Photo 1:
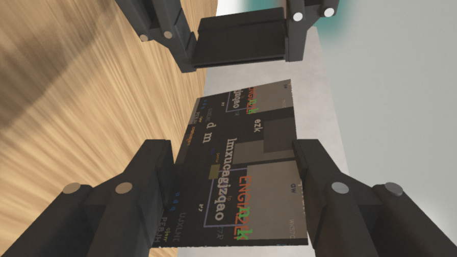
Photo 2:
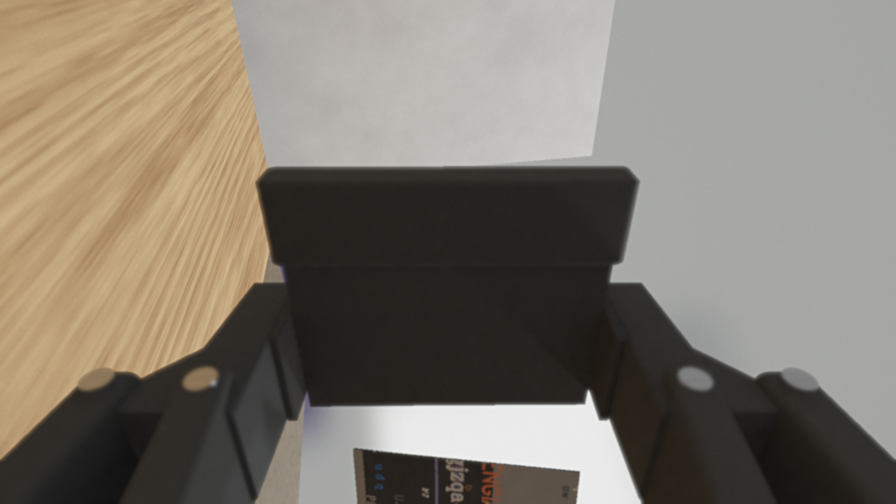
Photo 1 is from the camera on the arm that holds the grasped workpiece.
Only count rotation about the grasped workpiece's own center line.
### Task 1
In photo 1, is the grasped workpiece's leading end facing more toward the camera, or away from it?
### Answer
Away

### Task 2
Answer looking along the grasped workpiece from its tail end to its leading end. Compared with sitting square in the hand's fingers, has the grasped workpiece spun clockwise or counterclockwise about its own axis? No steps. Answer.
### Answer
Counterclockwise

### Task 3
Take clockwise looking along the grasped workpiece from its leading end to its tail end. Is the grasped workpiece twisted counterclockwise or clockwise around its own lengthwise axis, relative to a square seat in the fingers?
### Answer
Clockwise

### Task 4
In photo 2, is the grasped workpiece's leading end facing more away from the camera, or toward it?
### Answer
Toward
